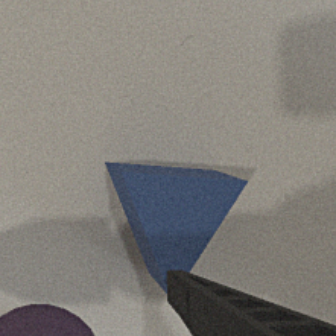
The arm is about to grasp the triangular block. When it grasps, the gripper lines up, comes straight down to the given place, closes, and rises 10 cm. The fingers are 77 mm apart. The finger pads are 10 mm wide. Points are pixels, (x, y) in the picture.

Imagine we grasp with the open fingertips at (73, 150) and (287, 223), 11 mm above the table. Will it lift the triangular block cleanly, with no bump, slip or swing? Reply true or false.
true
